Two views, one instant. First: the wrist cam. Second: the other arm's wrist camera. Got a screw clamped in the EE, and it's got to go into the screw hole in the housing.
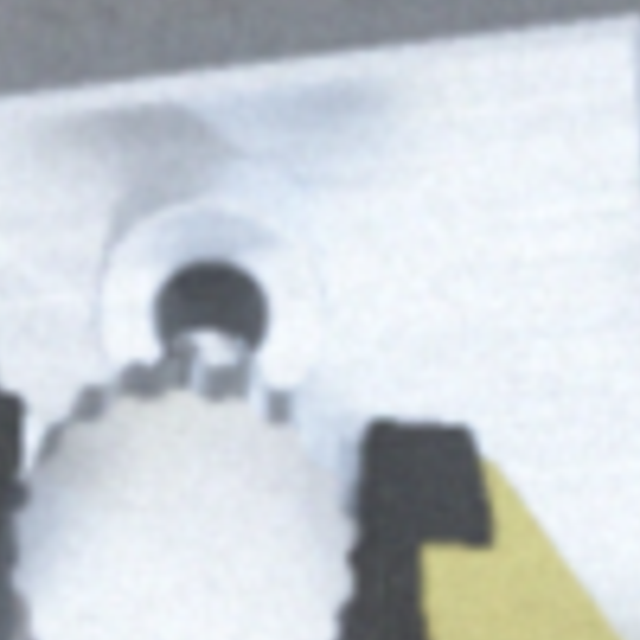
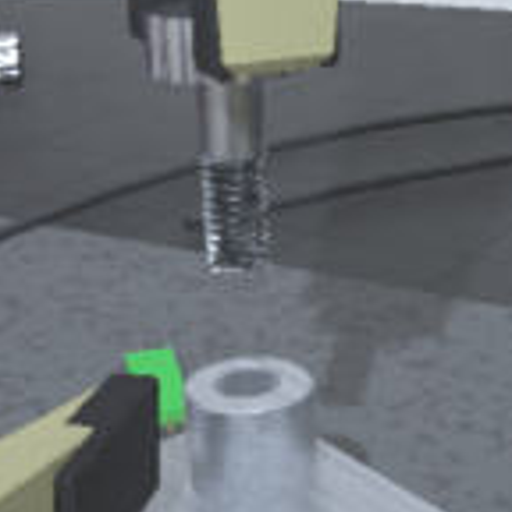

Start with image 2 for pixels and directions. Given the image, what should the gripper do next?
It's lined up and straight, so slide it straight in.
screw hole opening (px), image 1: (210, 316)
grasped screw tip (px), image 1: (206, 388)
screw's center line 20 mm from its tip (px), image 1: (192, 487)
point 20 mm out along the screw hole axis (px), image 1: (205, 409)
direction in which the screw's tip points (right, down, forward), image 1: [0.10, -0.26, 0.96]
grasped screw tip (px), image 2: (239, 264)
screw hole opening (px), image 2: (247, 382)
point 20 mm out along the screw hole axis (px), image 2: (236, 232)
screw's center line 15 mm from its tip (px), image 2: (232, 144)
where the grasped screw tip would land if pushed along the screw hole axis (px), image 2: (247, 382)
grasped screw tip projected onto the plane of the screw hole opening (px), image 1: (210, 316)

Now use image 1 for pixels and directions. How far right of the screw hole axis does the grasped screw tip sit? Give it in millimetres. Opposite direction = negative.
0.0
